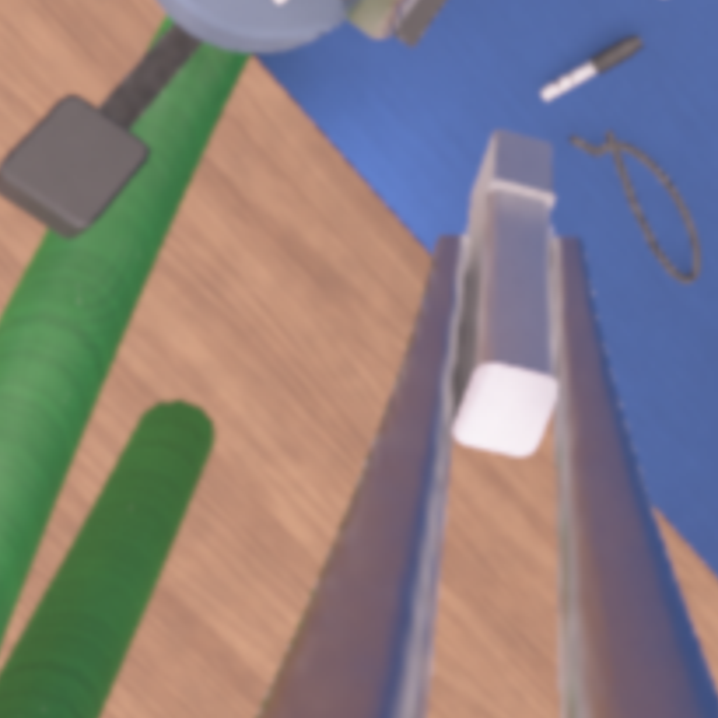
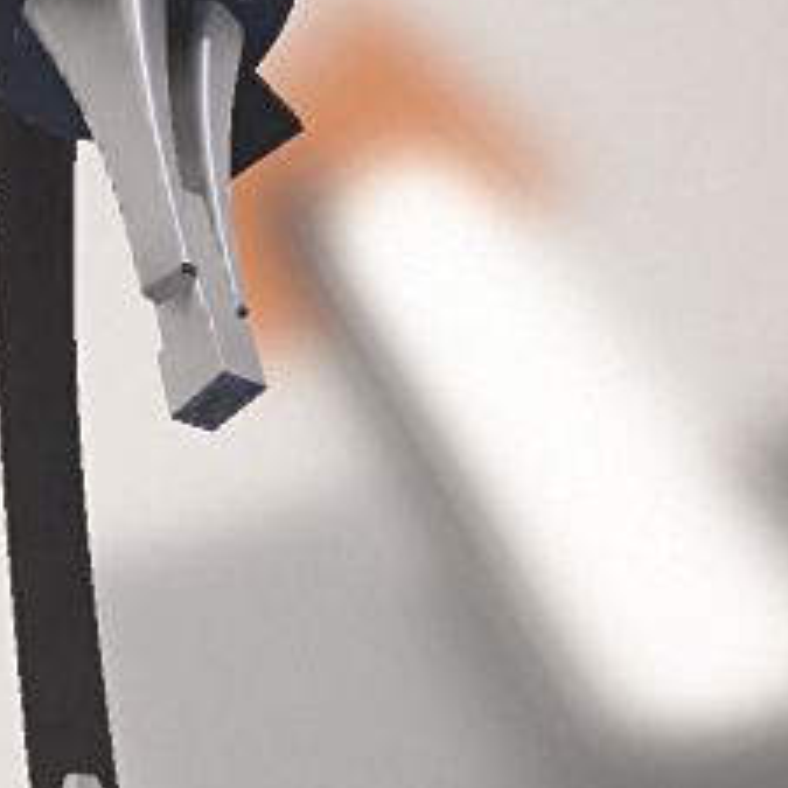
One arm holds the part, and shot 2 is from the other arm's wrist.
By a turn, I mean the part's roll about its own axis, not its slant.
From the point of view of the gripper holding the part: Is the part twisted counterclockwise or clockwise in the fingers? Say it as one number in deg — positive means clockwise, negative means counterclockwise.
+16
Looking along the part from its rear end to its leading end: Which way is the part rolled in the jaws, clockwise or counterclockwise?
Clockwise
